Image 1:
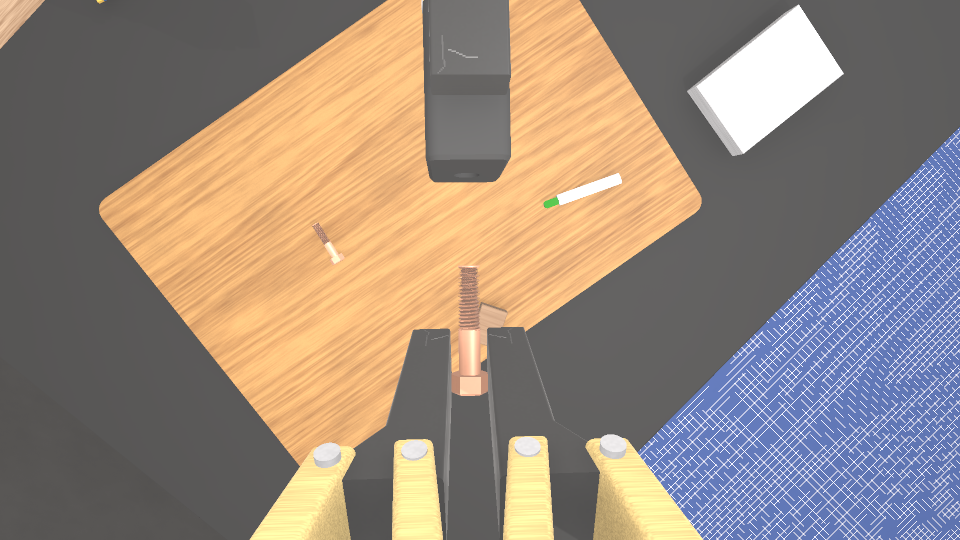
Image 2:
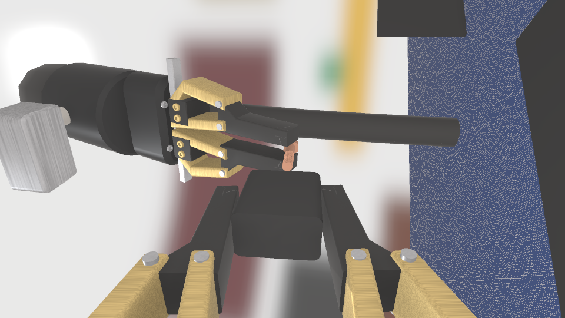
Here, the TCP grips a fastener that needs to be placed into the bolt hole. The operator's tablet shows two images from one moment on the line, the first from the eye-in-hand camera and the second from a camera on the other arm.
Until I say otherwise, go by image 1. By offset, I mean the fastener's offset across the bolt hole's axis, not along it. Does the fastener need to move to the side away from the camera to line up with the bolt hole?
Yes
